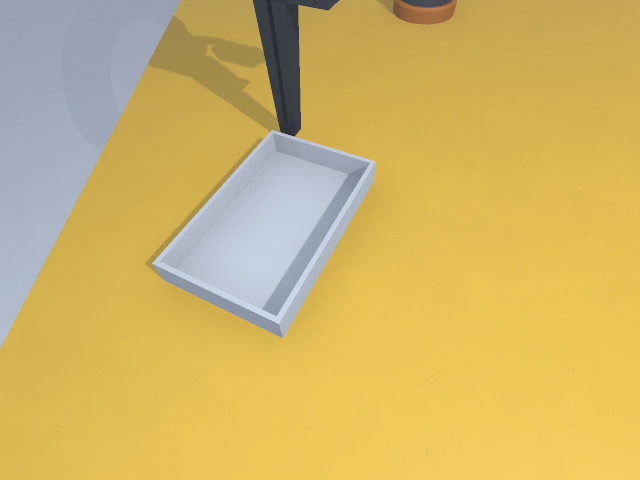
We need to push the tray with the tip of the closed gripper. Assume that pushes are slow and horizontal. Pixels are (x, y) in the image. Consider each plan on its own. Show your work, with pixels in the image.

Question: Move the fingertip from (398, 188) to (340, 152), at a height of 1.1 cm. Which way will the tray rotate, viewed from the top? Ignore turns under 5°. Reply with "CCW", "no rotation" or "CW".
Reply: Center of mass: (277, 221)
Looking along the push, its line passes 9.5 cm right of the center of mass.
Pushing on the right turns it counterclockwise.
Answer: CCW

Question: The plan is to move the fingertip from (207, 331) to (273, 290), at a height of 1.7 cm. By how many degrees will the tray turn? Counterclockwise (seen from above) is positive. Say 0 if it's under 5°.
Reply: Center of mass: (277, 221)
Looking along the push, its line passes 5.9 cm right of the center of mass.
Pushing on the right turns it counterclockwise.
Answer: 10

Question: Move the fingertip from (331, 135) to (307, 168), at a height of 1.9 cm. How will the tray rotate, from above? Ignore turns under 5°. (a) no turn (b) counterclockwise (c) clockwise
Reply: Center of mass: (277, 221)
Looking along the push, its line passes 0.1 cm right of the center of mass.
That leaves almost no lever to turn it.
Answer: a

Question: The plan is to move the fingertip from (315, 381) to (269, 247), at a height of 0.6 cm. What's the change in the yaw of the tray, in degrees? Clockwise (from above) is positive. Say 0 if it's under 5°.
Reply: Center of mass: (277, 221)
Looking along the push, its line passes 1.3 cm left of the center of mass.
Pushing on the left turns it clockwise.
Answer: 21

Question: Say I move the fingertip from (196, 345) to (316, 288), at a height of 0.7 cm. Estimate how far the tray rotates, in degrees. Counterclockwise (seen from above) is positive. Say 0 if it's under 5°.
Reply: Center of mass: (277, 221)
Looking along the push, its line passes 7.3 cm right of the center of mass.
Pushing on the right turns it counterclockwise.
Answer: 23

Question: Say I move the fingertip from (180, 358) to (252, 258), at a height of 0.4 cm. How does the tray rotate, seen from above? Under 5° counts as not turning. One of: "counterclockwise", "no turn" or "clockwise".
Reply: Center of mass: (277, 221)
The line of the push goes through the center of mass.
That leaves almost no lever to turn it.
Answer: no turn

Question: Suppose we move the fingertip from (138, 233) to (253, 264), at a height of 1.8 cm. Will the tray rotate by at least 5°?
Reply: Center of mass: (277, 221)
Looking along the push, its line passes 5.1 cm right of the center of mass.
Pushing on the right turns it counterclockwise.
Answer: Yes.
